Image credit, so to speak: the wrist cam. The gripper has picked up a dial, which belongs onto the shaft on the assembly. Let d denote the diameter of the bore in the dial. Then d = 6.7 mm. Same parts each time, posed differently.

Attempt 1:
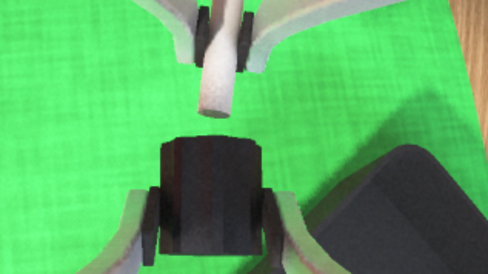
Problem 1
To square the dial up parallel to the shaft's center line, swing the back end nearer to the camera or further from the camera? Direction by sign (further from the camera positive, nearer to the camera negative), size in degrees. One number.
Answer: 1
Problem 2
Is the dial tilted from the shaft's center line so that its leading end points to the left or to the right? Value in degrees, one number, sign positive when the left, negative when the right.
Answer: 7
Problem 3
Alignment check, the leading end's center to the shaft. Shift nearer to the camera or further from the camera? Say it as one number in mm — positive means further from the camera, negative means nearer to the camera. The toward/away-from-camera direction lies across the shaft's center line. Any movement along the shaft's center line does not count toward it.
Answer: -1.7
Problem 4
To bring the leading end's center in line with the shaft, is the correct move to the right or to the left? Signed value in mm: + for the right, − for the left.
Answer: -0.3
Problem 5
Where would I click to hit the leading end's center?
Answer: [211, 145]
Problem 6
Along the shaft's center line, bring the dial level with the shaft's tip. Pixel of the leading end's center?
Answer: [215, 116]
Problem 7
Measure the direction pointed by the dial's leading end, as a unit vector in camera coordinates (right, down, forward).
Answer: [0.01, -1.00, 0.10]

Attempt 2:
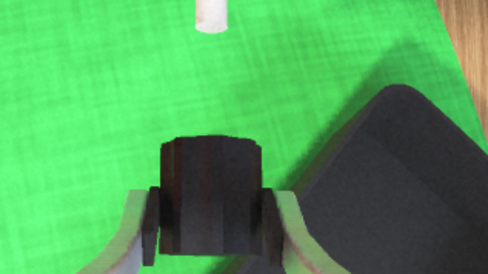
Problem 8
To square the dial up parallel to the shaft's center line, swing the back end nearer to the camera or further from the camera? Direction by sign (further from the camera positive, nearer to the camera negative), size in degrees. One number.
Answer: 0
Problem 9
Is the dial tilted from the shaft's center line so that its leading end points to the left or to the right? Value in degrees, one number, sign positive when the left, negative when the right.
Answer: 0
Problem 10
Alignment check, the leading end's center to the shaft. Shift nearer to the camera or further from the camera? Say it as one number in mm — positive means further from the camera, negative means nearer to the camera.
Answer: 0.0
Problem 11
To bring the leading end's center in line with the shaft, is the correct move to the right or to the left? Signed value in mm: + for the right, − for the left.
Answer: 0.0
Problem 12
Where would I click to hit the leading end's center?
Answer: [211, 145]
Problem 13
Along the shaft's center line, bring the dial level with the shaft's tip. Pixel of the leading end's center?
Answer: [211, 27]
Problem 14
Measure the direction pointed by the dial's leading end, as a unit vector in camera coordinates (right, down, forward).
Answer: [0.01, -1.00, 0.10]

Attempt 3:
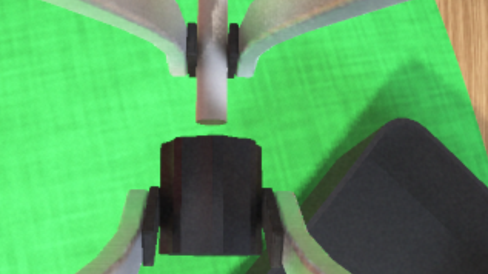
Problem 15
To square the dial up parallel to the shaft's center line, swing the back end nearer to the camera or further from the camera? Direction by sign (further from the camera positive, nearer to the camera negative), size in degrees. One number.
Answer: 2
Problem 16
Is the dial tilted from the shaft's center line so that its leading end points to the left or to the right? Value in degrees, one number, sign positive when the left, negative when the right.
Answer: 1
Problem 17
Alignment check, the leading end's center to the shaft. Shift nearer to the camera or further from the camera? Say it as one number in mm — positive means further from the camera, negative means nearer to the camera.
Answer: 6.2
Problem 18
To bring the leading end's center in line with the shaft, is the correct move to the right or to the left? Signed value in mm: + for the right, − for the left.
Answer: -0.1
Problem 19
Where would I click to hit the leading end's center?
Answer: [211, 145]
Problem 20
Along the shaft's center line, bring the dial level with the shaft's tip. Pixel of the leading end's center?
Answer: [211, 115]
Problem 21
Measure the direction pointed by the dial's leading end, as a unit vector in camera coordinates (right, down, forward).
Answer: [0.01, -1.00, 0.10]

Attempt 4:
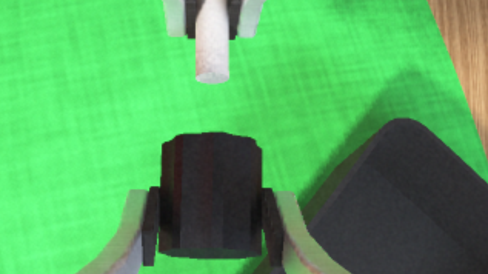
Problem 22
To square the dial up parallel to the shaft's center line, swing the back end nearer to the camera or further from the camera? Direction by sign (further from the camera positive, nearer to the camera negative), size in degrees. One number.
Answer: 3
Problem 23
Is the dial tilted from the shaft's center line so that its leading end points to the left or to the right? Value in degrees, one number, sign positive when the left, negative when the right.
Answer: -1
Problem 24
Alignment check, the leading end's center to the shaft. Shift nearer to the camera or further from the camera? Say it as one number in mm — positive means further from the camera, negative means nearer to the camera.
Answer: -5.0
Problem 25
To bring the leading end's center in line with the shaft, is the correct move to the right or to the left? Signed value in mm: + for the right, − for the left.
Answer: 0.0
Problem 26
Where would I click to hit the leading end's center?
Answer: [212, 146]
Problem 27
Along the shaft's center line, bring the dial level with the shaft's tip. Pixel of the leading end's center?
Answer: [212, 86]
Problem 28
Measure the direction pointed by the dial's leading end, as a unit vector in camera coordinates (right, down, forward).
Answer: [0.03, -0.98, 0.18]
